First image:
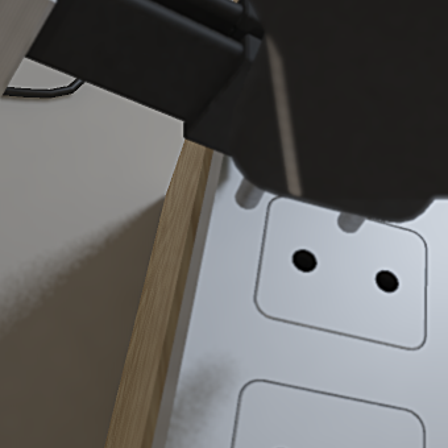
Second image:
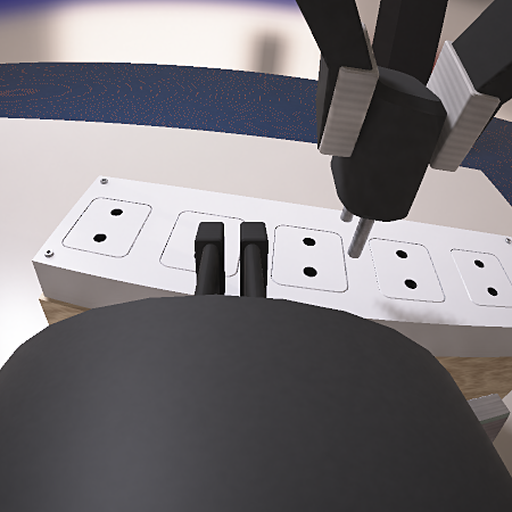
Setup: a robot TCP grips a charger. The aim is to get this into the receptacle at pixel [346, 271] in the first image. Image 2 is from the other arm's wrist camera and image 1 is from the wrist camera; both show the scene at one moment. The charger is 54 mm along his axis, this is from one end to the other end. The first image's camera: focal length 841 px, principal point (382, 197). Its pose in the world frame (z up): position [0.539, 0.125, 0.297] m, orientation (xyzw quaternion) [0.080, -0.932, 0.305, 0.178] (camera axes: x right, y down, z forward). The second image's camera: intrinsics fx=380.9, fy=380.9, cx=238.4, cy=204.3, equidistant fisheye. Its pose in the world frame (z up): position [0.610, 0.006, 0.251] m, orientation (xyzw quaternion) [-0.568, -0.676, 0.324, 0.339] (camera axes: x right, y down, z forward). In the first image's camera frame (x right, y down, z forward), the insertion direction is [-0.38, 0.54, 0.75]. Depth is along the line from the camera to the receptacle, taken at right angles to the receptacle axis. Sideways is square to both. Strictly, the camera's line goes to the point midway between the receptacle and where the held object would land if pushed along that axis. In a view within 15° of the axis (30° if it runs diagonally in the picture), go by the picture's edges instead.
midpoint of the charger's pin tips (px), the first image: (297, 212)
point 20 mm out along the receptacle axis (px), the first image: (381, 223)
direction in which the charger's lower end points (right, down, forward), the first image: [-0.38, 0.51, 0.77]
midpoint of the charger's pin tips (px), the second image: (349, 236)
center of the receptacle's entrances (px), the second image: (309, 256)
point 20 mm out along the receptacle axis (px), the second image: (320, 217)
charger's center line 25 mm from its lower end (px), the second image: (372, 171)
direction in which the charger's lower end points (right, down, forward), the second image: [-0.13, 0.82, 0.56]
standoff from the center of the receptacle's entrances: 27 mm
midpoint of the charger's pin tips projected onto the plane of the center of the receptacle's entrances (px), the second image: (330, 291)
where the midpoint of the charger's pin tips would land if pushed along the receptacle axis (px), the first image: (257, 281)
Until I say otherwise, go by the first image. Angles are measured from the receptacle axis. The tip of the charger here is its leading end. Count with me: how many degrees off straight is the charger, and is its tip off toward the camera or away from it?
2 degrees, away from the camera.
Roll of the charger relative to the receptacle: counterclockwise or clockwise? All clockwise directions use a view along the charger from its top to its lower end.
counterclockwise
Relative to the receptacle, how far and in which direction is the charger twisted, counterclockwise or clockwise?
It's twisted 2° counterclockwise.
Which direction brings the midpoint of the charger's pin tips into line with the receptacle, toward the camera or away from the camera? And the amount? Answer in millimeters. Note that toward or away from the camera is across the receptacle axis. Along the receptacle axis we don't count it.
14 mm away
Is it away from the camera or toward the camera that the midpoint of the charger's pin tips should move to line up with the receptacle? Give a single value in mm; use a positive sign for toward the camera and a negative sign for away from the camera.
-14
